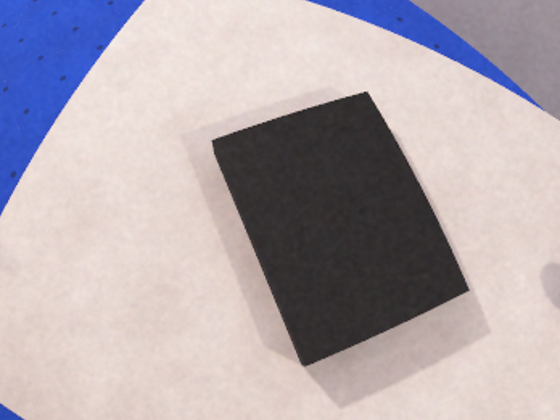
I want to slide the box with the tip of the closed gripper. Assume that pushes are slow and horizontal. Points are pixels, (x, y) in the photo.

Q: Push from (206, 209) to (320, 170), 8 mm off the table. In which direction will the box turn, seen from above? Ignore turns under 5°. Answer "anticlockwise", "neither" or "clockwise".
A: clockwise
